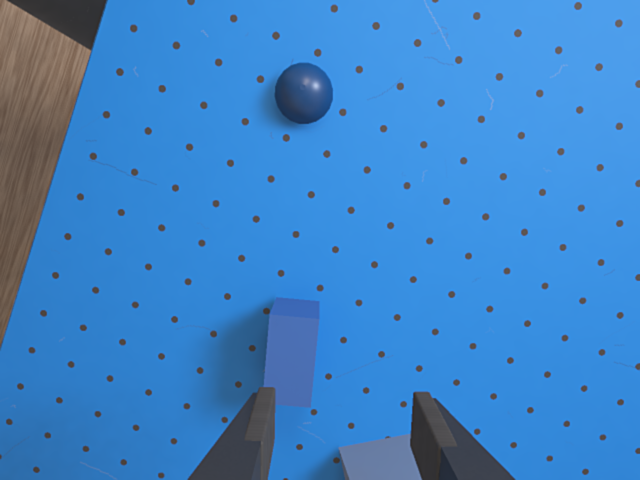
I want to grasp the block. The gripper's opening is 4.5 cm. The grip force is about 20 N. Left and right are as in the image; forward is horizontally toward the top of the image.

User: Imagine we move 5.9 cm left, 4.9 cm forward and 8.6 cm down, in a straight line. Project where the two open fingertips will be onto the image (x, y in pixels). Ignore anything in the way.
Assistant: [178, 237] and [265, 240]

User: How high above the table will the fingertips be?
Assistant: 6.0 cm

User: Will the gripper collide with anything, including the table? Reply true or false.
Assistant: false

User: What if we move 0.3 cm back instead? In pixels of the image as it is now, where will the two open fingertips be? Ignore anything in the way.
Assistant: [275, 422] and [410, 426]

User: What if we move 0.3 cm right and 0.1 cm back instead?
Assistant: [285, 416] and [421, 420]

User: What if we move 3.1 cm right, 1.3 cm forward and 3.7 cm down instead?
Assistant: [358, 336] and [467, 339]

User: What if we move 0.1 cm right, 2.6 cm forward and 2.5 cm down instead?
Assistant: [284, 316] and [401, 320]
